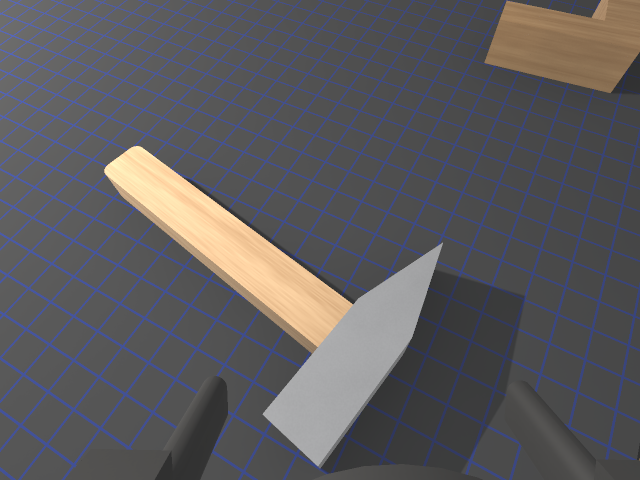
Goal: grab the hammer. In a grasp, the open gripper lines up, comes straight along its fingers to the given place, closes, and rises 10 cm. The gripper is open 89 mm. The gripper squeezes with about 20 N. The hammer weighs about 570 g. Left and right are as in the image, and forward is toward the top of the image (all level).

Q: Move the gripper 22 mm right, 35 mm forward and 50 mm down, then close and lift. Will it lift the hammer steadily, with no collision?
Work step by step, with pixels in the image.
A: Open fingertips: [304, 337] and [497, 340]
Their height above the table: 8 mm
Way in: a finger hits the hammer at [289, 387].
Answer: No.
